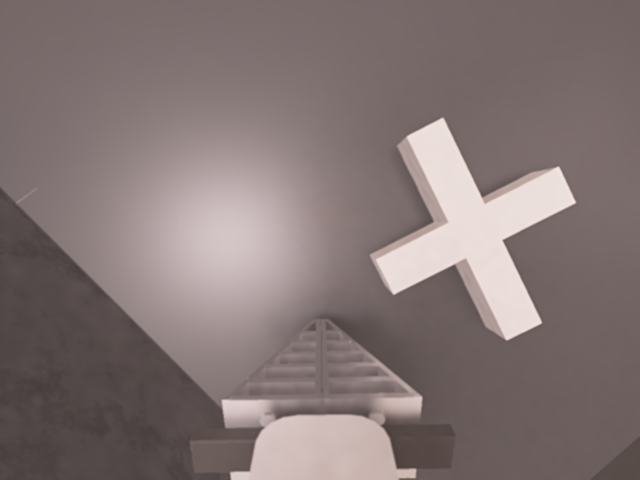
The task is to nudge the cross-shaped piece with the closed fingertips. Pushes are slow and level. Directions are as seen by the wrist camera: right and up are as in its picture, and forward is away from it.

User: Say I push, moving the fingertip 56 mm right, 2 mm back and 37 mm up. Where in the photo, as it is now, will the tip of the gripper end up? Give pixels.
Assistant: (429, 258)

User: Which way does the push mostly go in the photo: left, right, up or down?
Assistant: right

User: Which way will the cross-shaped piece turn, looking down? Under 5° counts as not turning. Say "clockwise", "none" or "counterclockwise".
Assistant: none

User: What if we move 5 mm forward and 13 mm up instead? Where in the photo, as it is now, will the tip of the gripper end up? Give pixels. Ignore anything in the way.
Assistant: (321, 304)
